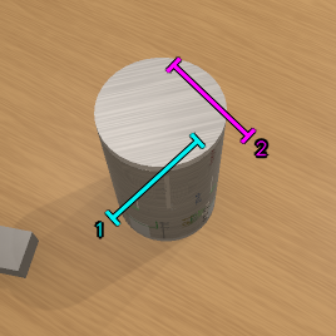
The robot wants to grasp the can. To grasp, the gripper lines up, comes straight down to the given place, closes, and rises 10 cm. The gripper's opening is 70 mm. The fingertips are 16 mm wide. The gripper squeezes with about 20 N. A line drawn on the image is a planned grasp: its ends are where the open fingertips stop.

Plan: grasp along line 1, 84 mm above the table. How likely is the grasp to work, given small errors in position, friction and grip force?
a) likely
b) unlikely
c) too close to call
b
